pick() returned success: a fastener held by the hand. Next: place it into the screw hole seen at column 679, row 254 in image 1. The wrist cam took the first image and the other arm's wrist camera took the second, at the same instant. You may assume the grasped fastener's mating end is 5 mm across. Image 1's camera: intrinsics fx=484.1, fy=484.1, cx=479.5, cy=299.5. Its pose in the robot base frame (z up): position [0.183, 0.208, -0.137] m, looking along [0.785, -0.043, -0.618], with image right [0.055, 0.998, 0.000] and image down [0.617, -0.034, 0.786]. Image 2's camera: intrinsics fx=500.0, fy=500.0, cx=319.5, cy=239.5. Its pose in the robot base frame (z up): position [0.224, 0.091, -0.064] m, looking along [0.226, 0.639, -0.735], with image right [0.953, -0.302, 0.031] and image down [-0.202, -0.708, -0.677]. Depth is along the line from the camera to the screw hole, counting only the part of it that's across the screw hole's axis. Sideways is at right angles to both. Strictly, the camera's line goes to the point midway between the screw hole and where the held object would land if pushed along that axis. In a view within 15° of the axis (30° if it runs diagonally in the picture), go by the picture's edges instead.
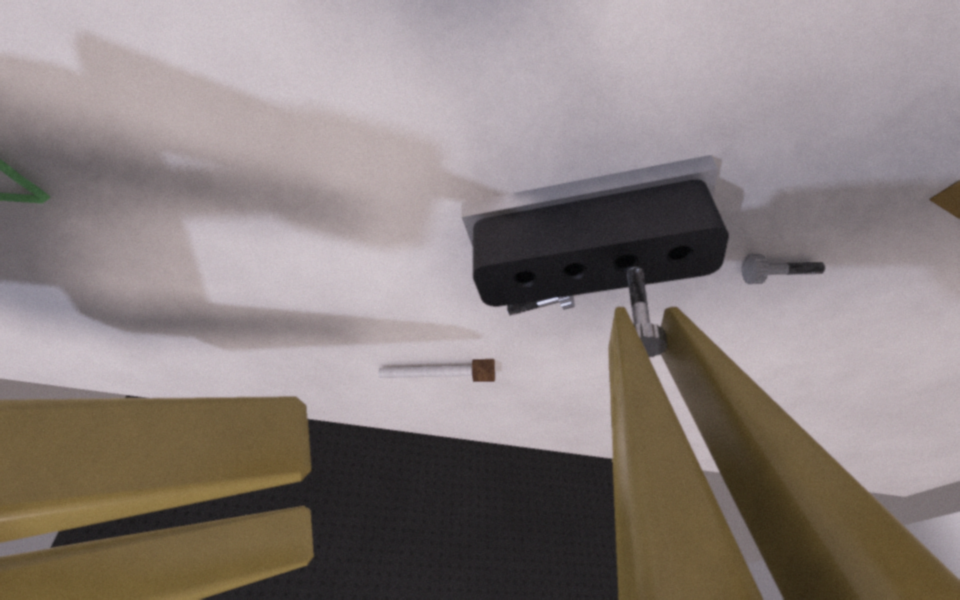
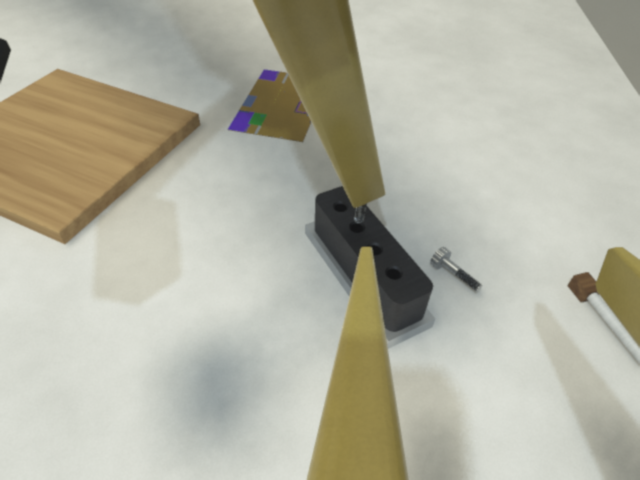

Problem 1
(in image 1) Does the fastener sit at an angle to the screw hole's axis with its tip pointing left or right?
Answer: Right
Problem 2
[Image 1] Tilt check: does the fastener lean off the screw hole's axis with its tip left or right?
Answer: Right
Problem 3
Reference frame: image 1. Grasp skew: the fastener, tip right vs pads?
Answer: Yes
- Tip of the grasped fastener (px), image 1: (634, 271)
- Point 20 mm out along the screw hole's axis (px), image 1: (697, 306)
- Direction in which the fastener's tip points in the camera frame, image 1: [0.09, -0.79, 0.60]
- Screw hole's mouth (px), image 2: (340, 206)
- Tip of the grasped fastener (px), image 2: (358, 219)
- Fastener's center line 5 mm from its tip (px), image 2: (360, 212)
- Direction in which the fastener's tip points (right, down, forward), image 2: [-0.07, 0.61, 0.79]
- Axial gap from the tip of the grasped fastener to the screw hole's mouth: 2.2 mm
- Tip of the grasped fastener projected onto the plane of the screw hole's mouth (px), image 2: (358, 222)
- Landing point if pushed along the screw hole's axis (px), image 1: (633, 266)
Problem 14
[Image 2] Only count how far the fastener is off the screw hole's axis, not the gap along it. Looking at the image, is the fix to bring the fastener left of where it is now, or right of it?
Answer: The fix is to bring it left.
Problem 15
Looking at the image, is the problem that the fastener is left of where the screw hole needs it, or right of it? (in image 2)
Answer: It's right of it.
